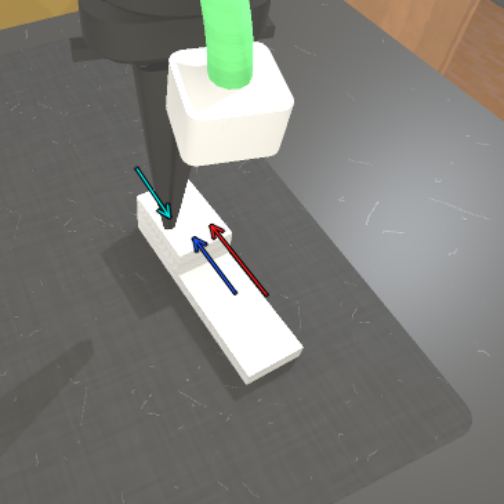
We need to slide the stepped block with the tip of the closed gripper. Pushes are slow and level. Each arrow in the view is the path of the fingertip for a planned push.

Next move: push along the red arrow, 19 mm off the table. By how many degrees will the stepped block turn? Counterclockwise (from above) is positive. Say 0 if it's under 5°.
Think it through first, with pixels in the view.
The push goes from (266, 295) to (211, 225).
In the view, it goes mostly up.
The center of mass is at (199, 255).
The push's line passes right of the center of mass.
Pushing up, right of the center of mass, turns it counterclockwise.
Answer: 20
